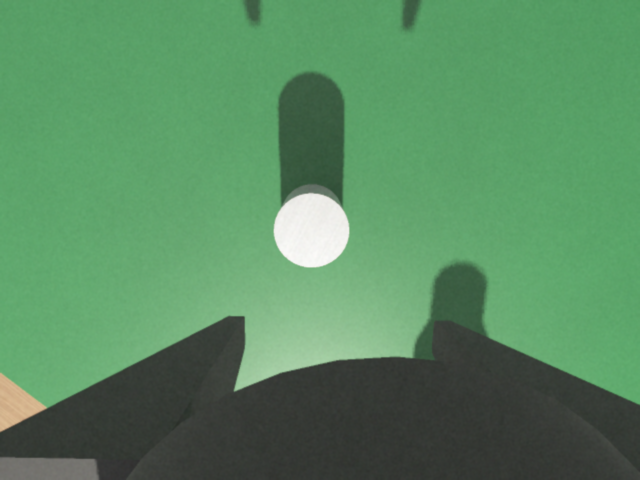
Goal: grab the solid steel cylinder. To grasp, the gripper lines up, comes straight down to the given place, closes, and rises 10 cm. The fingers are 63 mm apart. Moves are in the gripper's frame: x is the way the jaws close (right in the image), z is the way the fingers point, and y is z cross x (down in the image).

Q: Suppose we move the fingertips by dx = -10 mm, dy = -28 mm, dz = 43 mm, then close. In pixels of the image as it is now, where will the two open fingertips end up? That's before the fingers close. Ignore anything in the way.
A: [235, 224] and [386, 228]

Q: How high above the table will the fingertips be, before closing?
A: 51 mm

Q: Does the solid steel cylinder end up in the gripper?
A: No.
